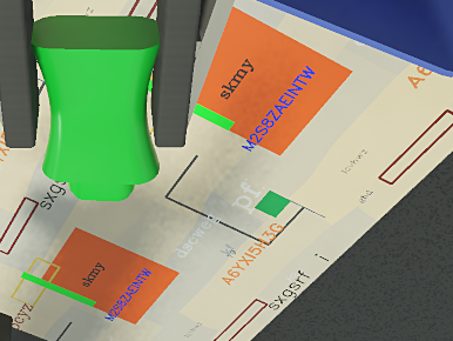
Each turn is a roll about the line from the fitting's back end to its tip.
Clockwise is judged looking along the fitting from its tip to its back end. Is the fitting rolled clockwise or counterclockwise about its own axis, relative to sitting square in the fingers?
counterclockwise

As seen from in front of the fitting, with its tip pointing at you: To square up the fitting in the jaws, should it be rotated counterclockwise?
no

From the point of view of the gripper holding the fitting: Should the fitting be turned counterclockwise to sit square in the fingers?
yes

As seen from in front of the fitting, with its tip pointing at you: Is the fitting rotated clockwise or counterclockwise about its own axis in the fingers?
counterclockwise
